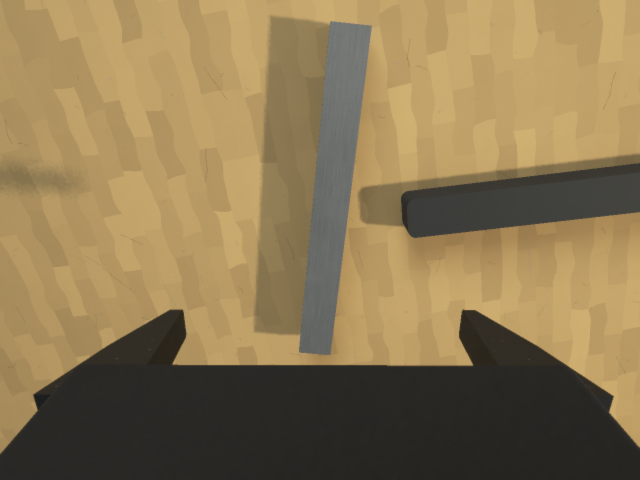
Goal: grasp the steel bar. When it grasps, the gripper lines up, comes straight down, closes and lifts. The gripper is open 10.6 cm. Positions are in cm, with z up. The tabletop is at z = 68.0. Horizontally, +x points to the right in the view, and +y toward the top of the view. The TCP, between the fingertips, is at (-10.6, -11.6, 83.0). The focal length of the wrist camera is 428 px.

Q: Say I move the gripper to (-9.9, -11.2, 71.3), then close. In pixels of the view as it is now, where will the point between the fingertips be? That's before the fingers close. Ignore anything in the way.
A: (332, 220)

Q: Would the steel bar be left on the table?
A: Yes.

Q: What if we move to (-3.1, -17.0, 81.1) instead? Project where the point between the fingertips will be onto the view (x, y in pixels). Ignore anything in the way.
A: (481, 402)

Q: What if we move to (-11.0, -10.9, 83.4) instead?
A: (309, 313)
